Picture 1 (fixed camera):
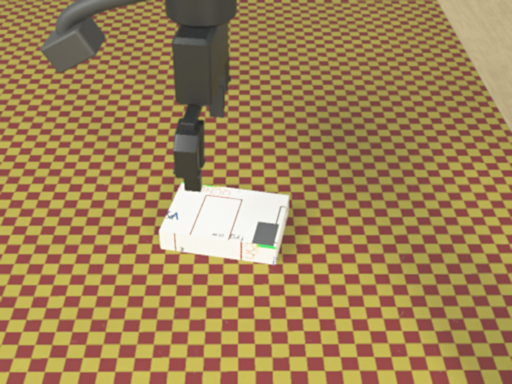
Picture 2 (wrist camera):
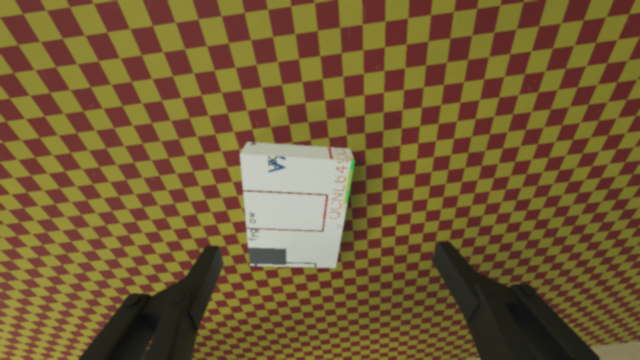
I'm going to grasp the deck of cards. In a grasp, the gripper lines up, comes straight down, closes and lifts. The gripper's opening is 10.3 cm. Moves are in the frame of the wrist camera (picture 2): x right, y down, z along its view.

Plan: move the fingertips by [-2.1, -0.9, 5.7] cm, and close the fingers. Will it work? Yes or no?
Yes
